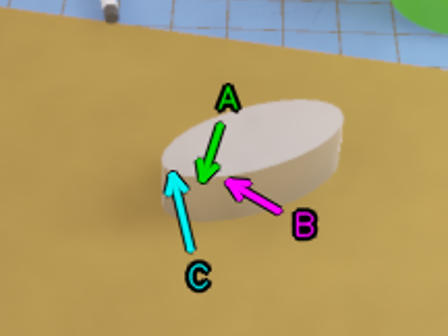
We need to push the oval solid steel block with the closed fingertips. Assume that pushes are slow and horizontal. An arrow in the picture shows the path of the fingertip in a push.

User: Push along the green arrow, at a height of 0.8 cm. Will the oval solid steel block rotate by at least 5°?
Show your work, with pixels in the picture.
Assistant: The push goes from (220, 125) to (202, 179).
In the picture, it goes mostly down.
The center of mass is at (253, 159). Projected to the push's height, it's at (252, 169).
The push's line passes left of the center of mass.
Pushing down, left of the center of mass, turns it counterclockwise.
Answer: Yes
